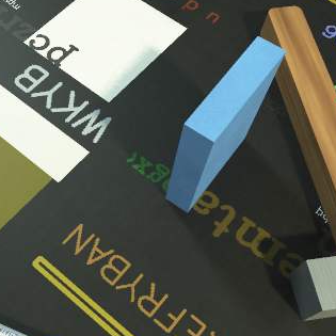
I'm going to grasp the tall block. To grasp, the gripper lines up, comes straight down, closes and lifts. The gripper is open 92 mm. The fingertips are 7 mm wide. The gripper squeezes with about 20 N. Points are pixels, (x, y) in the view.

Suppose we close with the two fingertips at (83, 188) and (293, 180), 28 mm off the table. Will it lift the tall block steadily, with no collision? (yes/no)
no
